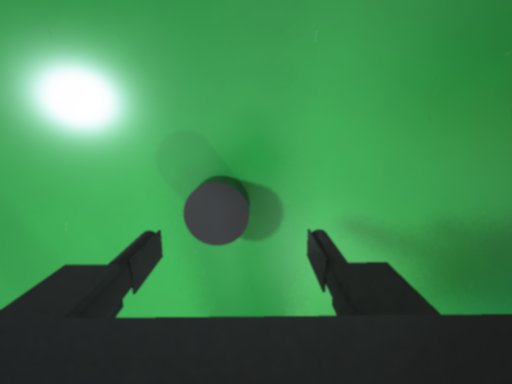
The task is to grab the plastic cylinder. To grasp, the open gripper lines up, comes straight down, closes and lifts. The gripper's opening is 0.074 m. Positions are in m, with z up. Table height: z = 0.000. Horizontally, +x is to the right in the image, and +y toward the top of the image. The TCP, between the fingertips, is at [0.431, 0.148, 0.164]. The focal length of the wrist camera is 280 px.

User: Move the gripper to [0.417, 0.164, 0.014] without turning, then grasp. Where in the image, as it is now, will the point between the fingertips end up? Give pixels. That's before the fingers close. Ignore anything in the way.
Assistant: [230, 172]

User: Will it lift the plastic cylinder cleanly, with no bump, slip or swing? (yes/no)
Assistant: no

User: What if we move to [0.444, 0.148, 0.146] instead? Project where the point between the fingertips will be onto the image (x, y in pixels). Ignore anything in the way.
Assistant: [260, 230]

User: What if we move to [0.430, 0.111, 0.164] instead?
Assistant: [233, 307]

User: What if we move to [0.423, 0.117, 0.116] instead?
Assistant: [228, 257]

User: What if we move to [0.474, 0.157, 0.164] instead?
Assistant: [320, 225]

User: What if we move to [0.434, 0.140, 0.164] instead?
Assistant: [242, 257]

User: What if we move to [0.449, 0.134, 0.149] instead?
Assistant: [269, 255]

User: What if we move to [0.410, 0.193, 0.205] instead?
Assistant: [160, 162]

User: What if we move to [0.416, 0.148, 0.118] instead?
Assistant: [217, 216]
